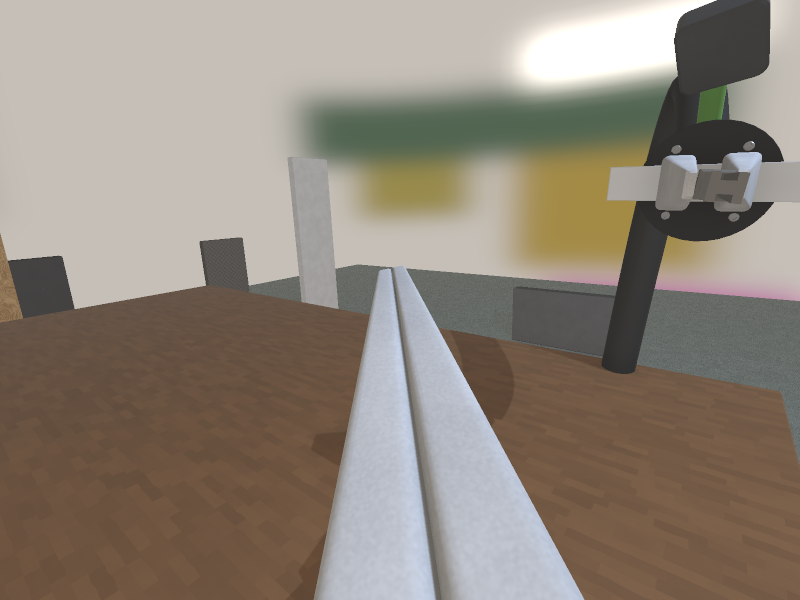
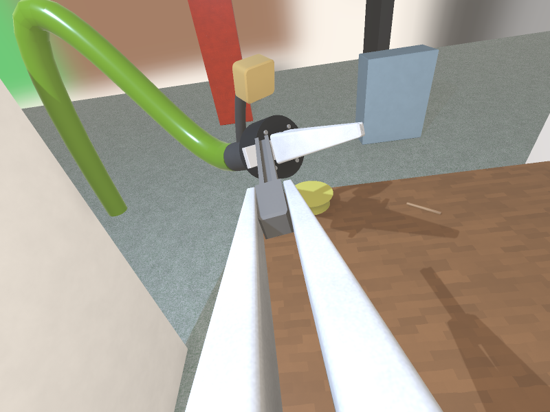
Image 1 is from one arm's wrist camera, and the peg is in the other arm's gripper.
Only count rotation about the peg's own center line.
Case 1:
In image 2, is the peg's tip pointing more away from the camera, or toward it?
away
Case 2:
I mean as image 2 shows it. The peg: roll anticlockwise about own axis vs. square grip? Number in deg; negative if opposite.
4.2
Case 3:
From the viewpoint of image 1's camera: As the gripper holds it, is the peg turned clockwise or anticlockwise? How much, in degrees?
4.2° clockwise
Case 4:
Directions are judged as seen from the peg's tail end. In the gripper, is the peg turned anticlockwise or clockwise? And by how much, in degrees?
4.2° anticlockwise
